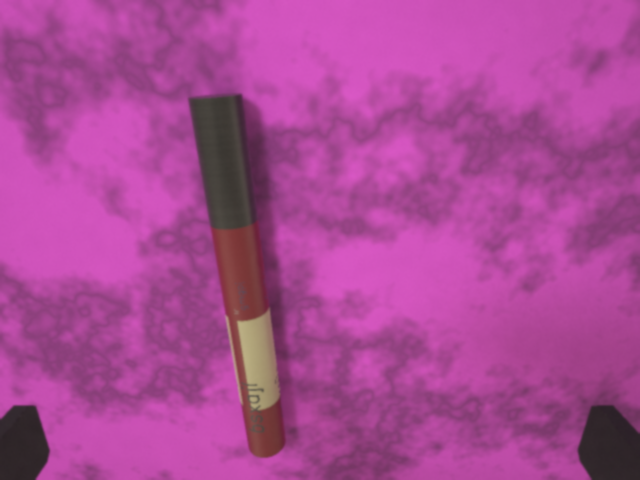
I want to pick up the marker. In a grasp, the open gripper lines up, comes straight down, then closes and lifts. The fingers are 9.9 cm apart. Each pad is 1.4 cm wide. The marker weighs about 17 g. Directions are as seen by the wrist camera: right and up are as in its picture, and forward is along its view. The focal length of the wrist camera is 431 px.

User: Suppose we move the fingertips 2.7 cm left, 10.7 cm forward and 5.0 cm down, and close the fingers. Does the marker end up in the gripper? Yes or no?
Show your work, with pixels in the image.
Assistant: Open fingertips: (139, 437) and (369, 437)
Their height above the table: 0.5 cm
Way in: clear.
The fingers overlap it by 1.1 cm from their tips.
Width at the pads: 1.5 cm
Once gripped, the pads press on it head-on.
Weight: about 17 g
Center of mass: (245, 297), 6.8 cm horizontally from the middle of where it's gripped
The pads can hold that.
Answer: Yes

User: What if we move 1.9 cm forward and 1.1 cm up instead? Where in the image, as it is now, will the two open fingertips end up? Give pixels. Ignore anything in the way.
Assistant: (97, 341) and (532, 342)

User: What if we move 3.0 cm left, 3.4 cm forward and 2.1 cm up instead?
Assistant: (13, 291) and (391, 292)

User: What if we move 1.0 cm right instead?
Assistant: (99, 427) and (639, 427)
